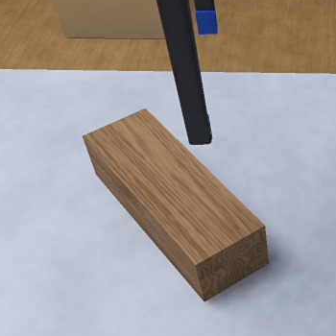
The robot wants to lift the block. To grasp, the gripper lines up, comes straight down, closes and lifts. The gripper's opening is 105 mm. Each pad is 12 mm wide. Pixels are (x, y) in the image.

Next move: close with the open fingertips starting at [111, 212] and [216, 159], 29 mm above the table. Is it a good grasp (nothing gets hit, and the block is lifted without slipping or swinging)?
Yes
